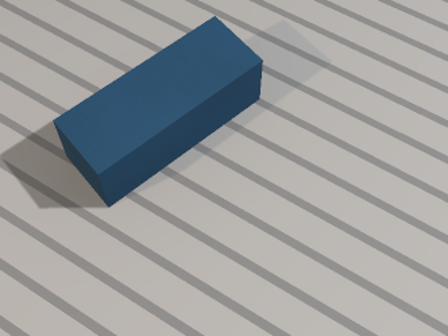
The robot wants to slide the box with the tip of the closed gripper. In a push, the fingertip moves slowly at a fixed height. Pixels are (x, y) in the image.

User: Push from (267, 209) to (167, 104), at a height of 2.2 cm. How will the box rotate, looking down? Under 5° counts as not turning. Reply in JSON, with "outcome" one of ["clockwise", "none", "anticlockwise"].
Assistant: {"outcome": "none"}
